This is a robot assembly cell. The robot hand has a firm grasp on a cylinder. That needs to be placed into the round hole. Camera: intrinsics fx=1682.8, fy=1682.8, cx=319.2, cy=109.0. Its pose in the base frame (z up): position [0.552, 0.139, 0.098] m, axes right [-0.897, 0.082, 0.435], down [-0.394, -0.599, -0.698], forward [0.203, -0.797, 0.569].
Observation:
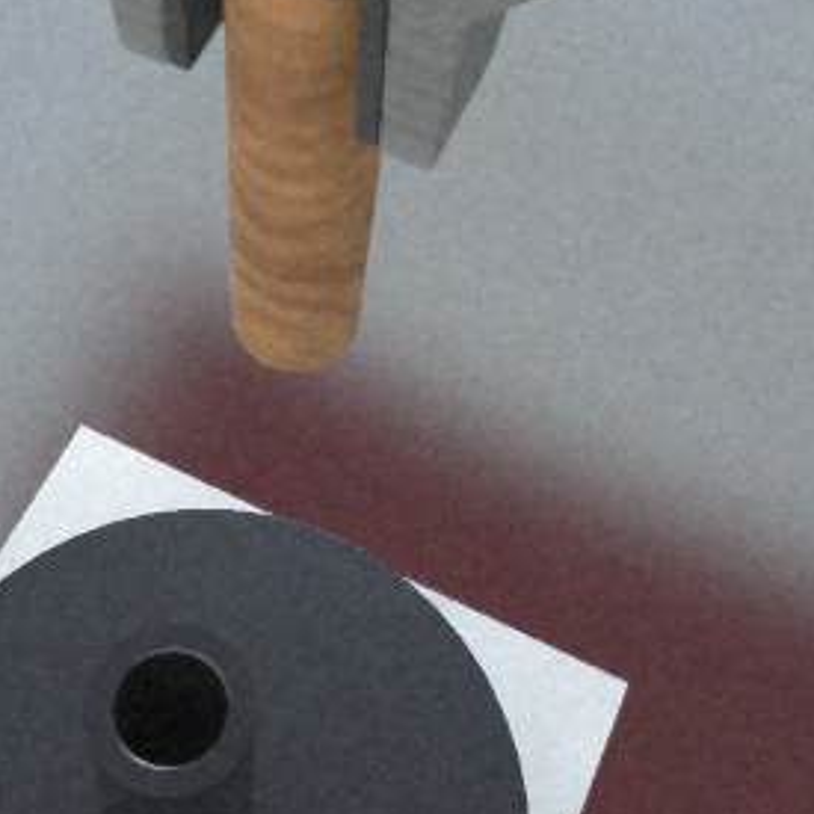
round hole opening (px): [170, 707]
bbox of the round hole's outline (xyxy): [113, 650, 228, 766]
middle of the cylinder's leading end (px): [296, 311]
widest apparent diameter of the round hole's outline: 118 px
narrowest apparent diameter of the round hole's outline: 112 px
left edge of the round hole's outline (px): [112, 708]
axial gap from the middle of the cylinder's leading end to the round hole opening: 56.5 mm
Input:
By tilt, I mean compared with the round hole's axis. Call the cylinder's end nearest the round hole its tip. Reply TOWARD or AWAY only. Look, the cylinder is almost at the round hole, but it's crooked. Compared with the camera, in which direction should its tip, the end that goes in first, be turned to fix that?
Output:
TOWARD
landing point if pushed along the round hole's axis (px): [286, 511]
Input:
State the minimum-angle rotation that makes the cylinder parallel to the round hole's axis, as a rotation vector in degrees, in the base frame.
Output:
[7, 0, -3]
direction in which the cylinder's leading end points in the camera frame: [-0.03, 0.50, 0.87]
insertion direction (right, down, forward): [-0.04, 0.62, 0.79]
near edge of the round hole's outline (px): [170, 766]
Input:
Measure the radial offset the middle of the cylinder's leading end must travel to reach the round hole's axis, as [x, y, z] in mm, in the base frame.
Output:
[1.3, -0.1, -32.8]
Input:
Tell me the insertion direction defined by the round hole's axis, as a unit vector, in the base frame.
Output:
[-0.05, -1.00, 0.00]
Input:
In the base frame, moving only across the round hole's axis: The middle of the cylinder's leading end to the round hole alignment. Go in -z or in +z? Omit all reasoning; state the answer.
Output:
-z
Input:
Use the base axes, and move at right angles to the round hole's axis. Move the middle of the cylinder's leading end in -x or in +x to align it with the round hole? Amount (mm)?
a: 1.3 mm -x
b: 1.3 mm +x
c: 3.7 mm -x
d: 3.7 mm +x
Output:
b
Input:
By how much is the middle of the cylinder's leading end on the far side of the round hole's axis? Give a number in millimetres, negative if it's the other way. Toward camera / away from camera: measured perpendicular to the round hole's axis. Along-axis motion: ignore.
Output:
28.2
